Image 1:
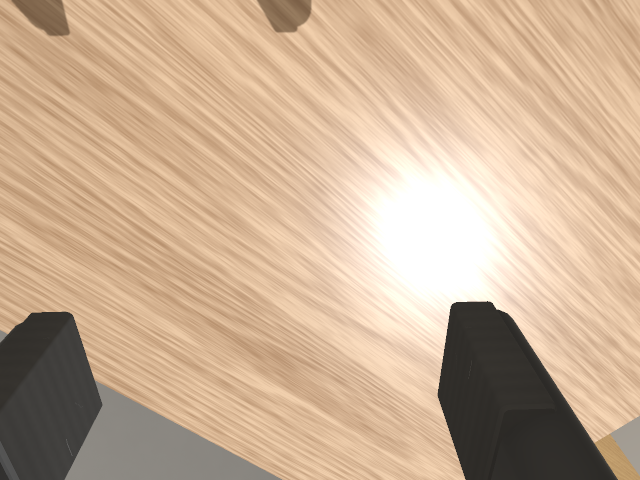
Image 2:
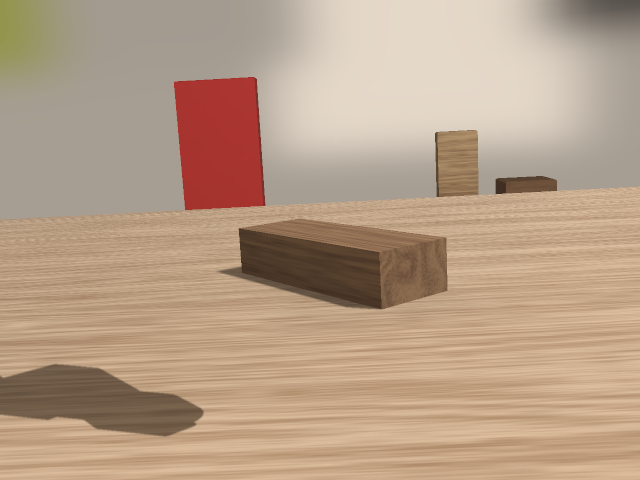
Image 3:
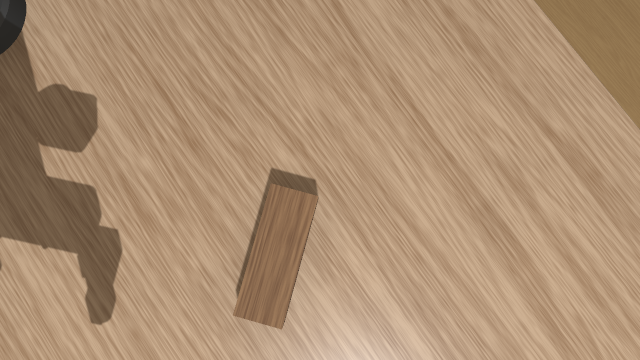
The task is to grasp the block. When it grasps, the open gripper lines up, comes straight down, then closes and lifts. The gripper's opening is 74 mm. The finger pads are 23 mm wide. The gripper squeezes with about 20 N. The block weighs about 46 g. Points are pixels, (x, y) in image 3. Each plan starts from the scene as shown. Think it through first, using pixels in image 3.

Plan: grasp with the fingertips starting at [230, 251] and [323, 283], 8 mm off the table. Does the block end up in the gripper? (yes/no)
Way in: clear.
The fingers overlap it by 13 mm from their tips.
Width at the pads: 37 mm
Once gripped, the pads press on it head-on.
Weight: about 46 g
Center of mass: [278, 253], 11 mm horizontally from the middle of where it's gripped
The pads can hold that.
Answer: yes

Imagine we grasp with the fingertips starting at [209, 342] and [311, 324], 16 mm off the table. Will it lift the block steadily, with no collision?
Way in: clear.
The fingers overlap it by 6 mm from their tips.
They meet a corner or a slope.
That's too steep for friction to hold.
Answer: No

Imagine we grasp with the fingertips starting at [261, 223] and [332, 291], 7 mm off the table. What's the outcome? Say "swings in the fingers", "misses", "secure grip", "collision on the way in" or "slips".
Way in: a finger hits the block at [269, 209].
Answer: collision on the way in

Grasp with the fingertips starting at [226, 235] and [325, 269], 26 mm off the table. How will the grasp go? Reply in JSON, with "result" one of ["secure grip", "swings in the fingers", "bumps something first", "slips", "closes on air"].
Way in: clear.
Between the pads: nothing. They close 4 mm short of it.
Answer: {"result": "closes on air"}

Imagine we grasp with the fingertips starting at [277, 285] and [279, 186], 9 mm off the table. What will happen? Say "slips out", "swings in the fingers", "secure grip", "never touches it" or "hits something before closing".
Way in: a finger hits the block at [258, 290].
Answer: hits something before closing

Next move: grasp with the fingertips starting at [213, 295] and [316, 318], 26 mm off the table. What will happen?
Way in: clear.
Between the pads: nothing. They close 4 mm short of it.
Answer: The fingers miss it, and close on air.
